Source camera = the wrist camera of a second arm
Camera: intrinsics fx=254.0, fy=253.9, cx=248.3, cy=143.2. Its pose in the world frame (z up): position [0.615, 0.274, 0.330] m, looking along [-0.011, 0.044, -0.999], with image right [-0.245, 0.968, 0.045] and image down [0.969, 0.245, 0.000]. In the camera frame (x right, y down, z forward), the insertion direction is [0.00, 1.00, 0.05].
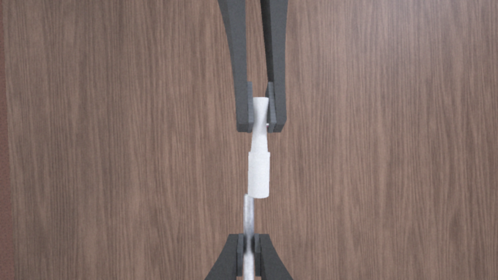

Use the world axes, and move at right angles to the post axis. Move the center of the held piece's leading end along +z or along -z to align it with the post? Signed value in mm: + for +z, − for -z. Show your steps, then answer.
Move right ≈ -4.3 mm, along [-0.24, 0.97, 0.07]
Move to the far side ≈ 6.0 mm, along [-0.06, 0.05, -1.00]
z: -4.3 × 0.07 + 6.0 × -1.0 = -6.3 mm
Answer: -6.3
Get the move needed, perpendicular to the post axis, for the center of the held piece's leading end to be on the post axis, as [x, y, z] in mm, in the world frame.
[0.6, -3.8, -6.3]
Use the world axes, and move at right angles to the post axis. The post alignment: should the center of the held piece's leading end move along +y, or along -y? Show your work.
Move right ≈ -4.3 mm, along [-0.24, 0.97, 0.07]
Move to the far side ≈ 6.0 mm, along [-0.06, 0.05, -1.00]
y: -4.3 × 0.97 + 6.0 × 0.05 = -3.9 mm
Answer: -y
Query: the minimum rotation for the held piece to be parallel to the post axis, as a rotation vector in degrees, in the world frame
[0, 0, 1]
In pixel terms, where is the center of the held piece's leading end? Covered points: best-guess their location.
(258, 195)
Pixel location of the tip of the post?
(249, 193)
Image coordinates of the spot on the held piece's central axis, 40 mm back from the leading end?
(260, 106)
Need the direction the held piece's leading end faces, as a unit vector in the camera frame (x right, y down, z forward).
[-0.02, 1.00, 0.05]
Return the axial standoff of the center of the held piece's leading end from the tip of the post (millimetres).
0.6 mm
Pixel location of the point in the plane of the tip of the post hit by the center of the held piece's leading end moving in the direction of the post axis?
(258, 196)
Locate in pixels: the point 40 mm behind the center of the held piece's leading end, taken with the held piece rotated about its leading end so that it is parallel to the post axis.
(258, 106)
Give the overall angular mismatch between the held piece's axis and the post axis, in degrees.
1°
